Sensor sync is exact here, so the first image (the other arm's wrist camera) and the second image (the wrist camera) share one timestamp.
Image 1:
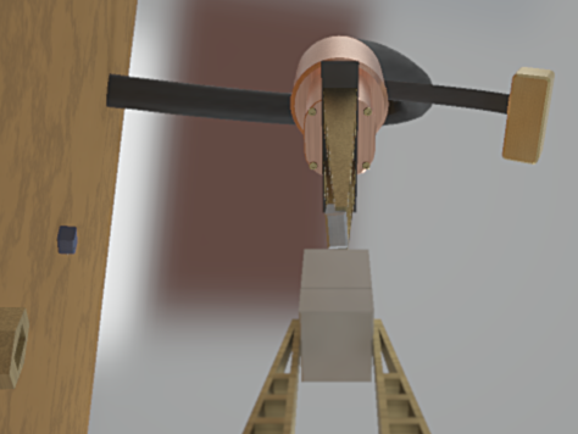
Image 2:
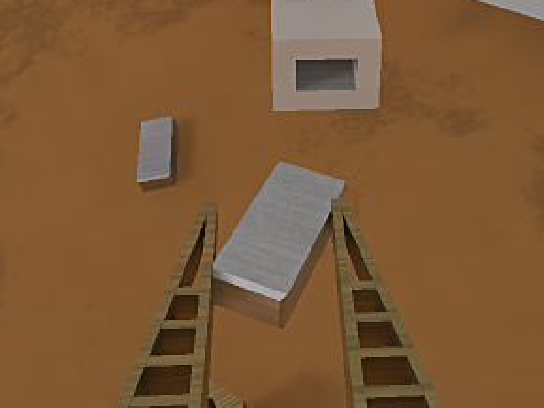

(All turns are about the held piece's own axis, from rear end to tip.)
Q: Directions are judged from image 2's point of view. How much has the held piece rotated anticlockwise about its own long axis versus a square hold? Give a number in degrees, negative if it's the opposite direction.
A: -4
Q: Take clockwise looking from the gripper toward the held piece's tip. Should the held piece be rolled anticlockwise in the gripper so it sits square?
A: yes
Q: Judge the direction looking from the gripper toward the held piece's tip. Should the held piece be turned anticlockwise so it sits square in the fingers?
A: yes
